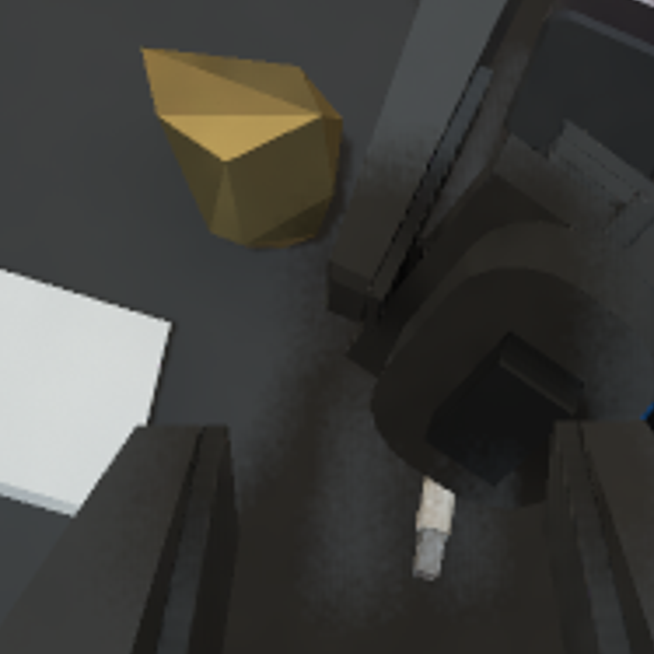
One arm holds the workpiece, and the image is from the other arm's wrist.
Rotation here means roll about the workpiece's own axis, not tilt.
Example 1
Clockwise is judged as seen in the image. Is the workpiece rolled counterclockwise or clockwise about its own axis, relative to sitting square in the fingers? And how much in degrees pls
13 deg clockwise
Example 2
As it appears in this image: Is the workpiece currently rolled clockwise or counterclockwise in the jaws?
clockwise
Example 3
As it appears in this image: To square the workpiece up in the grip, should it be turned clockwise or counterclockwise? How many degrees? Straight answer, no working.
13 deg counterclockwise
